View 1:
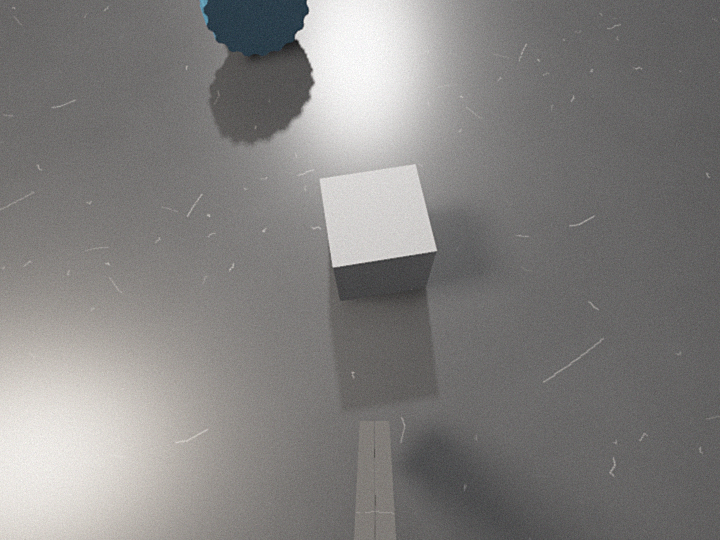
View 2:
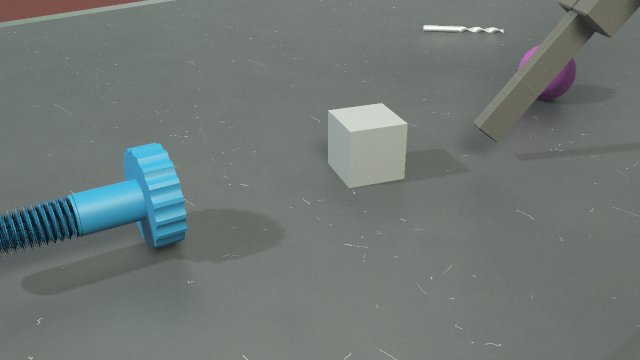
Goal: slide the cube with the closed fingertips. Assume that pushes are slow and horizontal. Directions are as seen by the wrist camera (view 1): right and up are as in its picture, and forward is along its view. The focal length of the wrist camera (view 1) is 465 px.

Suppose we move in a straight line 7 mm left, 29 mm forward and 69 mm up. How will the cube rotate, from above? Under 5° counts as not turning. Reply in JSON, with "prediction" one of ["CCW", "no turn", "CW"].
{"prediction": "CW"}

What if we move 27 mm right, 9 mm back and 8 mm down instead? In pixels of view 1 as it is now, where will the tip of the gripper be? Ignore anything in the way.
[468, 483]
